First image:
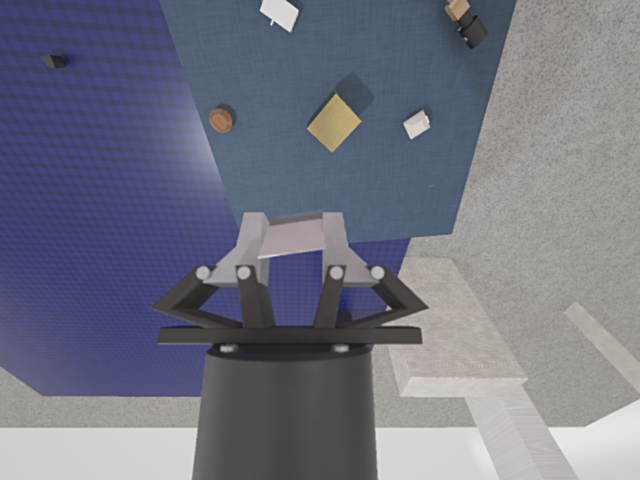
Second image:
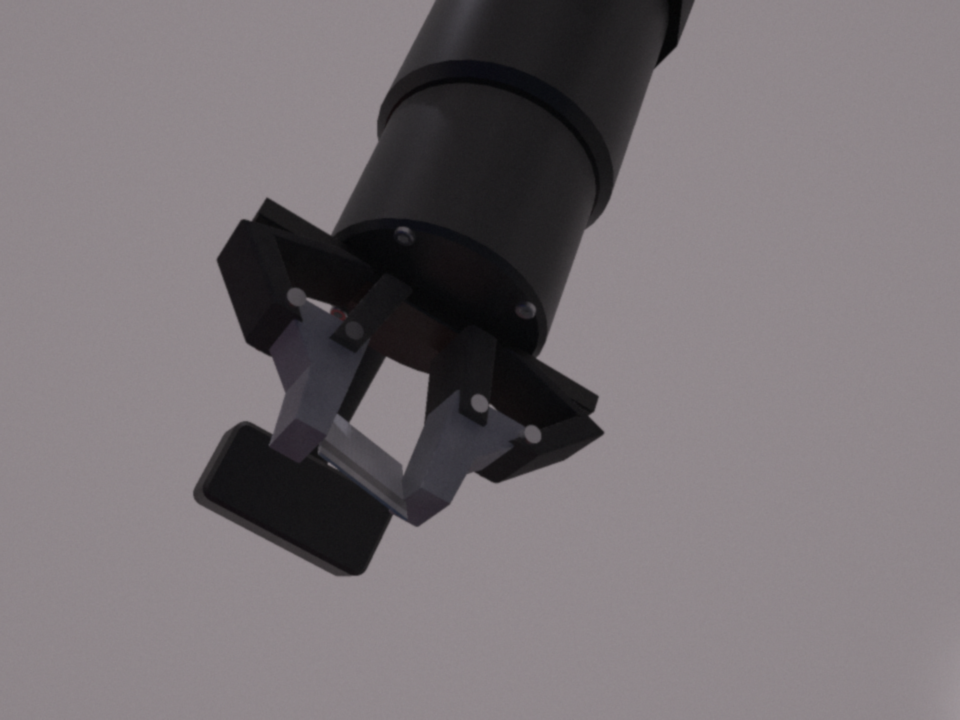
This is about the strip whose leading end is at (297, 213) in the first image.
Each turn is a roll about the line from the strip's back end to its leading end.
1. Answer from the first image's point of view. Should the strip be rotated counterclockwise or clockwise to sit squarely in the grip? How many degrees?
clockwise, 8.7 degrees
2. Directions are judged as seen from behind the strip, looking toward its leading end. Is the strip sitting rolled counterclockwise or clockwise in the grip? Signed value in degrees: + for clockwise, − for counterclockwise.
-8.7
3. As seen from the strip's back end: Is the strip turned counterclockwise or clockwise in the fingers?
counterclockwise
